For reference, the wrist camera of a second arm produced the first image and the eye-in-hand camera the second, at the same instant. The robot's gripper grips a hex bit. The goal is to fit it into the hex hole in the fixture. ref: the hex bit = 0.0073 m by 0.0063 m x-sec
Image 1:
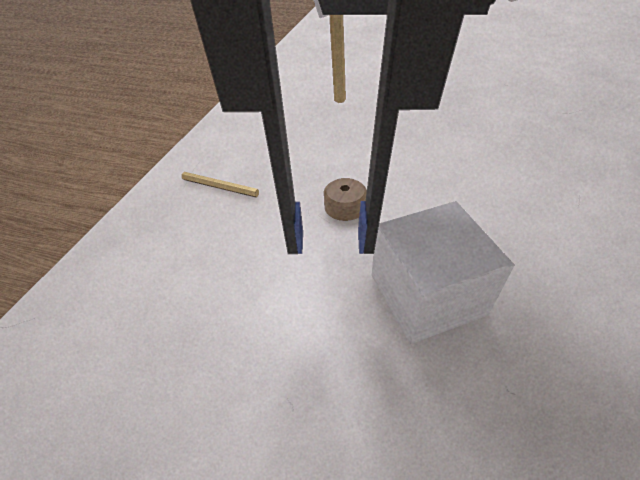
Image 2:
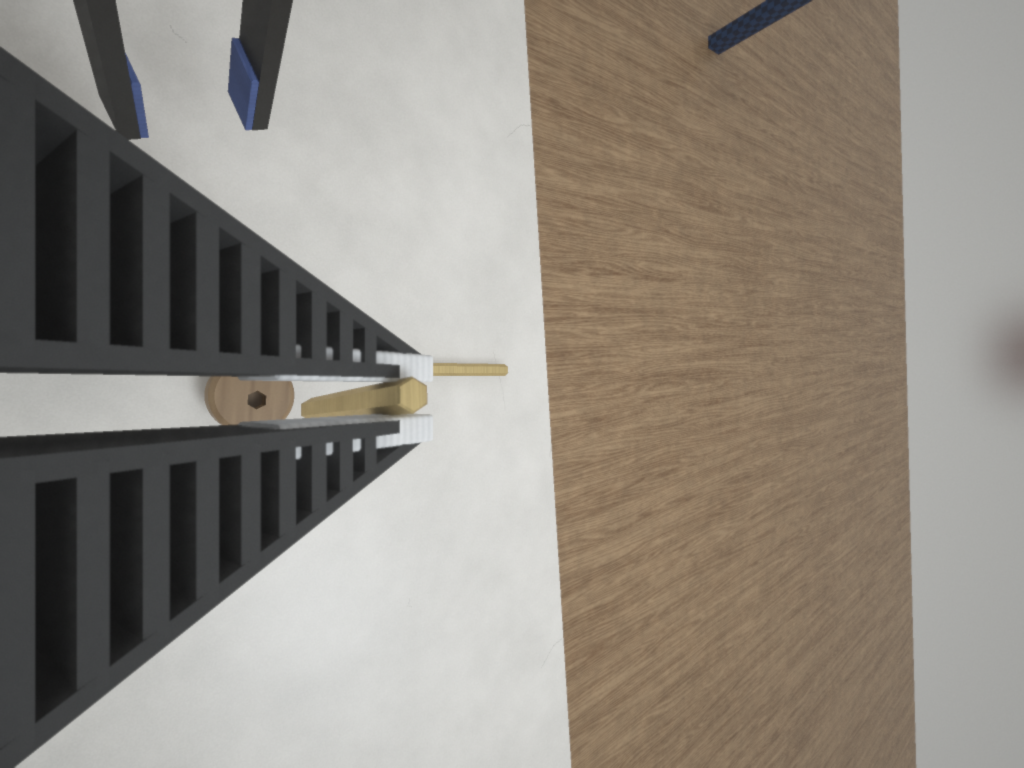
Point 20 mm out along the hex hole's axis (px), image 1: (344, 165)
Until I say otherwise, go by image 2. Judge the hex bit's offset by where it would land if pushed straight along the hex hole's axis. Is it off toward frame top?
No
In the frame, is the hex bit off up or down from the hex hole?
down
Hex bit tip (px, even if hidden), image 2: (311, 409)
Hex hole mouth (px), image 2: (257, 399)
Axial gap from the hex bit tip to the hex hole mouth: 66.2 mm
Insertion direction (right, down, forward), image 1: [0.04, 0.68, 0.73]
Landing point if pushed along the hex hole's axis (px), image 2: (267, 403)
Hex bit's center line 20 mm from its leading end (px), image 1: (338, 68)
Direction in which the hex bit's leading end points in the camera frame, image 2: [-0.62, 0.08, 0.78]
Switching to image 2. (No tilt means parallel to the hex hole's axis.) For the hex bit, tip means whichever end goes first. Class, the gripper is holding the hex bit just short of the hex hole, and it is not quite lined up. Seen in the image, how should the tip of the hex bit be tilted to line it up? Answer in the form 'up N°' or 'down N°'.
up 4°
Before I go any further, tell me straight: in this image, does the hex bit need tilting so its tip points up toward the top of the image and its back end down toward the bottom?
Yes
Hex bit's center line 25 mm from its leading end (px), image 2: (338, 405)
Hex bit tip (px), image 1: (340, 100)
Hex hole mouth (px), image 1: (344, 188)
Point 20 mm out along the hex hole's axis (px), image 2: (266, 401)
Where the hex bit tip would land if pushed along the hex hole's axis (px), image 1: (340, 185)
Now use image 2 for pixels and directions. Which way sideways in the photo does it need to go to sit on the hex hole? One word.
left
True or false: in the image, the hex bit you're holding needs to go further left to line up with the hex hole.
True
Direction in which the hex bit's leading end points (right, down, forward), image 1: [0.08, 0.63, 0.77]
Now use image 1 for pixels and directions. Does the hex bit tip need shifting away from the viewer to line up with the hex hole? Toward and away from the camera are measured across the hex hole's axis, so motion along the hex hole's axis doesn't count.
No
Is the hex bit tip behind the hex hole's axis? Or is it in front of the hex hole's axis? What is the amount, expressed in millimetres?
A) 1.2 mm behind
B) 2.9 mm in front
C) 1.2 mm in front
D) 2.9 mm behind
D
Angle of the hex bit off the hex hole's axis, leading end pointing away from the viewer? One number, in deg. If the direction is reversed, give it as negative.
+4
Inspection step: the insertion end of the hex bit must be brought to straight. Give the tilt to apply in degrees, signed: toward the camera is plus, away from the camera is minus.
4°
